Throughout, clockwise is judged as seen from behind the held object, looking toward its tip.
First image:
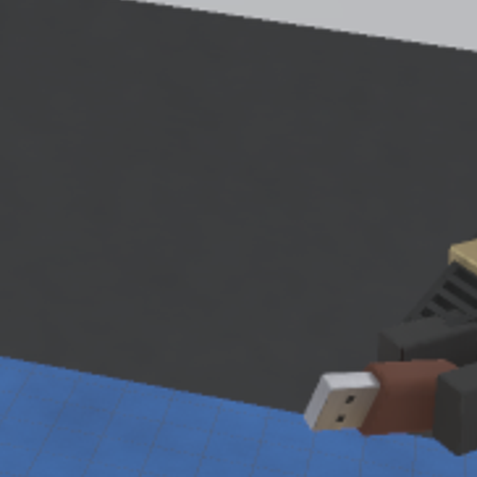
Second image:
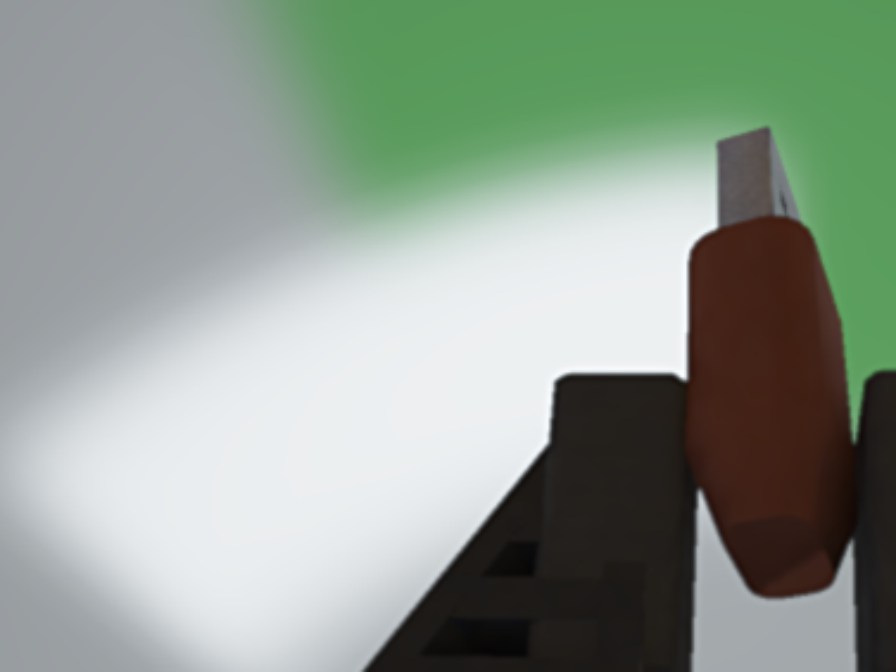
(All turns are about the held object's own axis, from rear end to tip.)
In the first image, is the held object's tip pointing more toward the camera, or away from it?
Toward

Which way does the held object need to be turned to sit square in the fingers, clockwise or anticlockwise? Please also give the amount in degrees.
Clockwise, 15°

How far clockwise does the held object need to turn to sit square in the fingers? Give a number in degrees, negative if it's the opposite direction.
15
